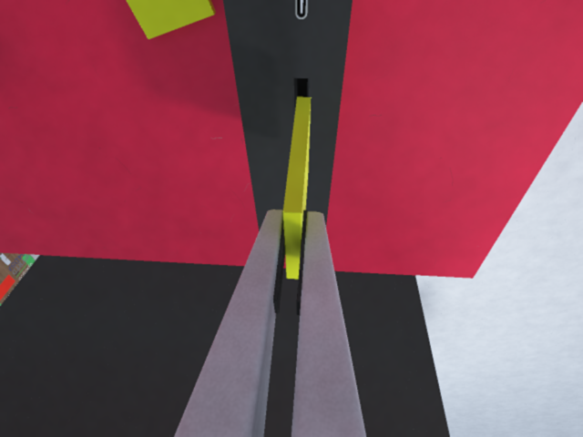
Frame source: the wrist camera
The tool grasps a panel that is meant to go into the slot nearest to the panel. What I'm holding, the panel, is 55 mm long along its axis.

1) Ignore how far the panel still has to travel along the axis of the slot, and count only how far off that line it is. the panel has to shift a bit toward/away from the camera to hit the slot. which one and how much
away, 3 mm
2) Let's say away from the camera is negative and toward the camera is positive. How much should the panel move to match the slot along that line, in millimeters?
-3 mm
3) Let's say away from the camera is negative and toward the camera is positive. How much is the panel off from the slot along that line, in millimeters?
+3 mm
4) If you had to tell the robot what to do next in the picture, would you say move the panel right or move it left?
I'd say move it left.
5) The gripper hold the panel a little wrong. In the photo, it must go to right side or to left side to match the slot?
Left side
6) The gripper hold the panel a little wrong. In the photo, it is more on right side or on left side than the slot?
Right side
